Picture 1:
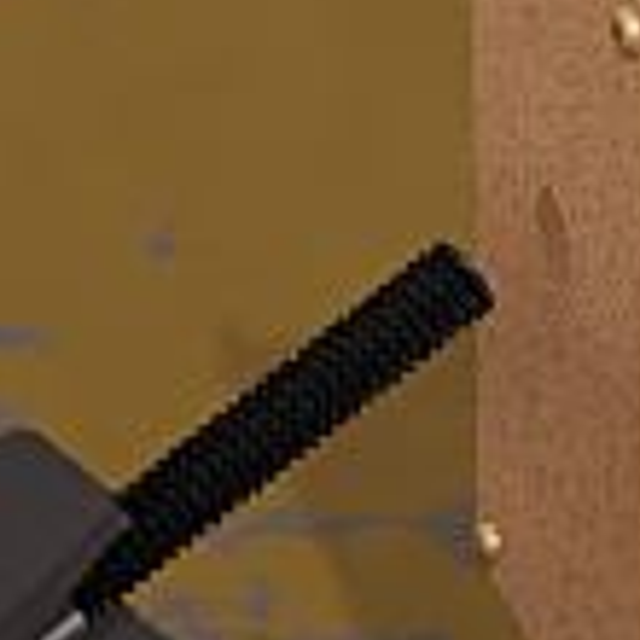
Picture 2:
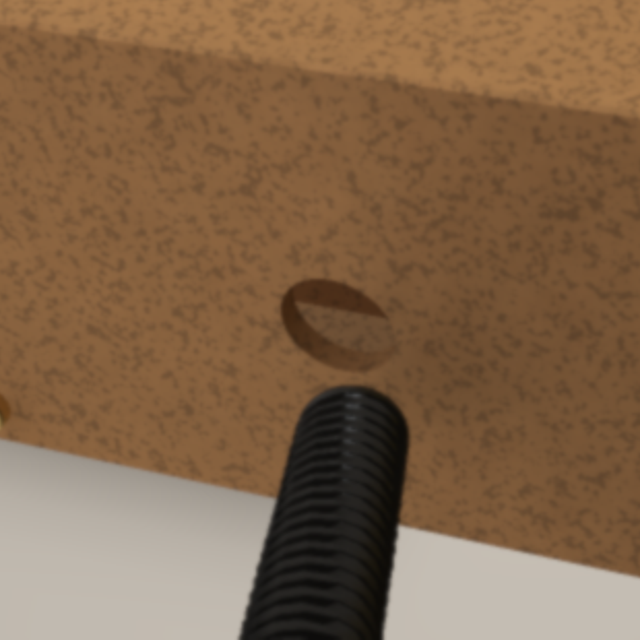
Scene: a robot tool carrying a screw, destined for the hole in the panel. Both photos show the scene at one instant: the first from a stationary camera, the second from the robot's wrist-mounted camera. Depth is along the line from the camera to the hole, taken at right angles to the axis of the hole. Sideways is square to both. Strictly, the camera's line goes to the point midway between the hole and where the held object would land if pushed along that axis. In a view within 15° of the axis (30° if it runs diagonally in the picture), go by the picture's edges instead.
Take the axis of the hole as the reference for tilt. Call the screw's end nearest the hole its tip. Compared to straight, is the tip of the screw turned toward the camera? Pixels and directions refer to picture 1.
No
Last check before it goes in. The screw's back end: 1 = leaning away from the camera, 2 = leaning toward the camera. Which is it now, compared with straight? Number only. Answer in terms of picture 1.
2
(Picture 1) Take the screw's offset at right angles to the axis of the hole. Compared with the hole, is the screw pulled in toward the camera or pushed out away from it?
Pushed out
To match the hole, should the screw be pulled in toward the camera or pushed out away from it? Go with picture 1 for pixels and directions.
Pulled in
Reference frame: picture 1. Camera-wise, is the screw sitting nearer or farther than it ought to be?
farther
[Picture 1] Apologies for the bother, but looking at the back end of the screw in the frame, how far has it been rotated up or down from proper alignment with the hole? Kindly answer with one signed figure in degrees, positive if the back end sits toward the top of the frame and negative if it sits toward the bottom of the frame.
-24.6°
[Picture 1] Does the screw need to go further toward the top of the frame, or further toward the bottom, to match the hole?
Further toward the top
